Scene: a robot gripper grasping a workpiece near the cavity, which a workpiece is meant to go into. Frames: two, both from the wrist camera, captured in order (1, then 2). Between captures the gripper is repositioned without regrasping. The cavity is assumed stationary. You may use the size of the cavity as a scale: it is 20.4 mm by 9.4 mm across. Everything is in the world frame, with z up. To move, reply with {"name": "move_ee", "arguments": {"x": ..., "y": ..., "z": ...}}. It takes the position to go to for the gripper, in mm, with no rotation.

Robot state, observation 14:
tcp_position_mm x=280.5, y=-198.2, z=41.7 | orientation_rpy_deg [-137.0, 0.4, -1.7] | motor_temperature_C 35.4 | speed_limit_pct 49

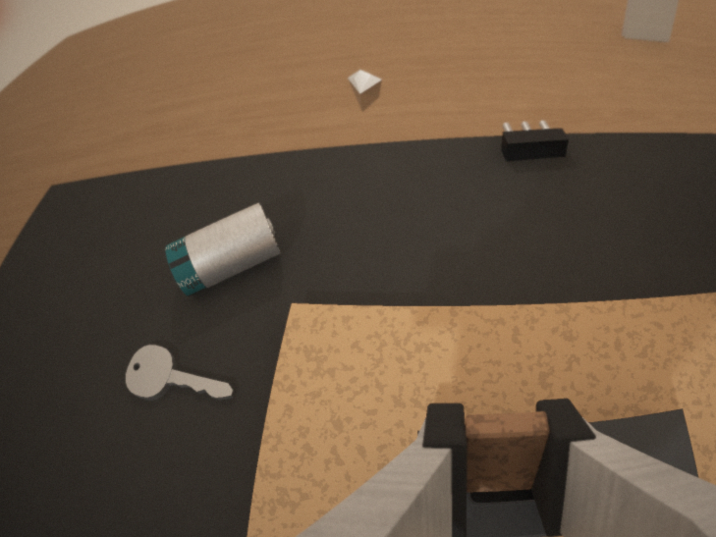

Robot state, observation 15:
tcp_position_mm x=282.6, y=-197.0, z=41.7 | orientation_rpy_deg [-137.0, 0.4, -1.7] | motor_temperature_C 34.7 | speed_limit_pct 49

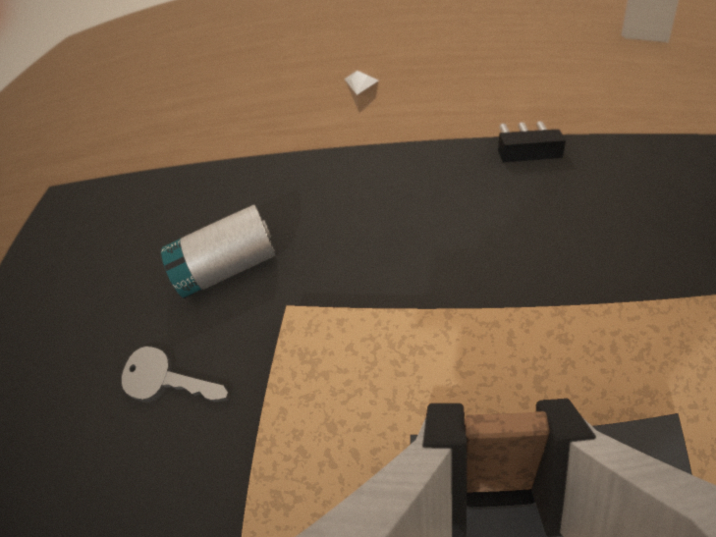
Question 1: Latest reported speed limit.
49%
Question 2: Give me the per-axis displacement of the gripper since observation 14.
x=2.1, y=1.2, z=0.0
